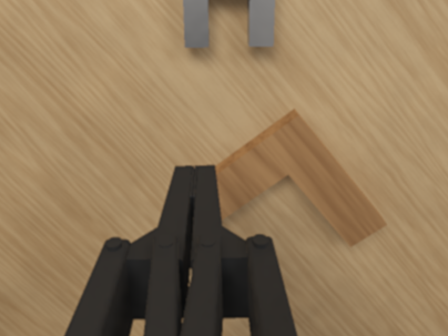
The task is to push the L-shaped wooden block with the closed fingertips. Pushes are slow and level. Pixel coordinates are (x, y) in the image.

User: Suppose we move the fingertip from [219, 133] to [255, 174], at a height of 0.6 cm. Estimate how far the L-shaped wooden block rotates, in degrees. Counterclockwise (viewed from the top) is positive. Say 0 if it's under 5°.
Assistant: 14
